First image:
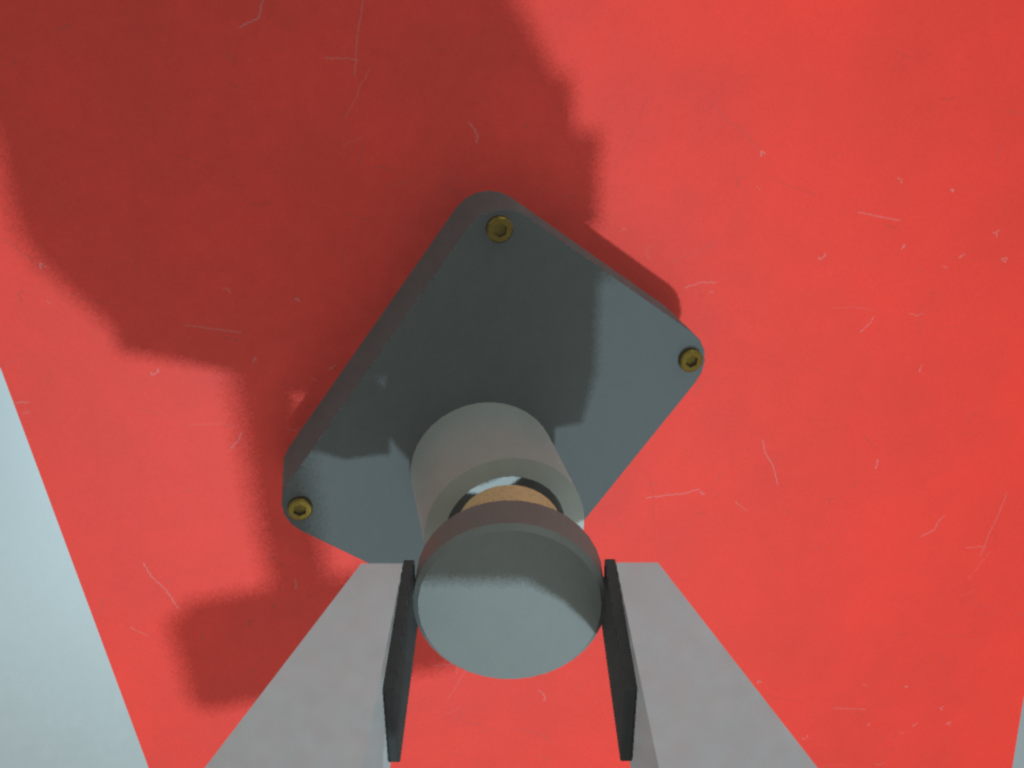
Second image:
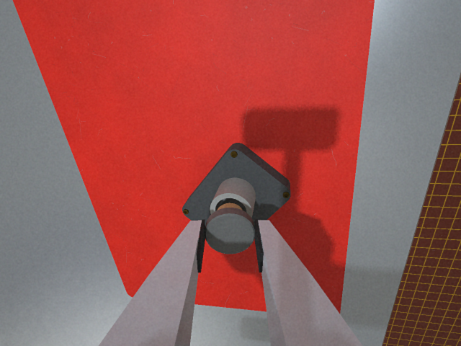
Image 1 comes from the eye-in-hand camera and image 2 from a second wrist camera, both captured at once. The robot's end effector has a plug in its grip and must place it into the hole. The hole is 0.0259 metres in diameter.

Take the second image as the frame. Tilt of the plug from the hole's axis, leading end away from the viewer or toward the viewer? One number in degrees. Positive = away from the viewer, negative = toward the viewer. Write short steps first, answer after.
Leading end at (229, 214)
20 mm back along its center line: (229, 230)
If it were straight, that would be at (224, 230)
The difference has a component of 1.4 px toward the viewer
At about 1.08 px/mm, that's 1.4 / 1.08 = 1.3 mm
Its rear end leans asin(1.3 / 20) = 4° that way, so its leading end points away from the viewer
Final answer: 4

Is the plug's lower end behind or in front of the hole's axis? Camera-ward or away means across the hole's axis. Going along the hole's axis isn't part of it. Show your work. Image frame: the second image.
The second image: leading end at (229, 214), hole at (230, 211)
The first image: leading end at (509, 530), hole at (505, 530)
Let g be the gap along the axis, d the offset away from the second image's camera, and s the offset to the right in the second image
s ≈ 0.0 mm
In the second image it looks 2.5 mm out along the axis: 0.59 g + 0.81 d = 2.5
In the first image it looks 0.3 mm out along the axis: 0.57 g - 0.7 d - 0.43 s = 0.3
Solving: g = 2.3 mm, d = 1.4 mm
Final answer: behind

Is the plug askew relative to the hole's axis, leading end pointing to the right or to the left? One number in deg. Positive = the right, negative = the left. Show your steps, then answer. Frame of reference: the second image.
Leading end at (229, 214)
20 mm back along its center line: (229, 230)
If it were straight, that would be at (224, 230)
The difference has a component of 5.1 px to the right
At about 1.38 px/mm, that's 5.1 / 1.38 = 3.7 mm
Its rear end leans asin(3.7 / 20) = 11° that way, so its leading end points to the left
Final answer: -11
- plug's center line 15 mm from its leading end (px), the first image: (509, 573)
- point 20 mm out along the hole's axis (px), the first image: (525, 586)
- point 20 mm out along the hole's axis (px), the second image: (225, 227)
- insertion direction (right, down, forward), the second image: [0.19, -0.43, 0.88]
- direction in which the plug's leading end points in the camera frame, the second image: [0.00, -0.42, 0.91]
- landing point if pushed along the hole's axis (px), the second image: (230, 213)
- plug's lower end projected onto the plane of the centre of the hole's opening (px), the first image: (507, 524)

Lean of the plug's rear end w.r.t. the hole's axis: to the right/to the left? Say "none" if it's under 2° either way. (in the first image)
left

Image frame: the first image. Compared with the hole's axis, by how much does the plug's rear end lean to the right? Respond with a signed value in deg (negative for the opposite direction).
-11
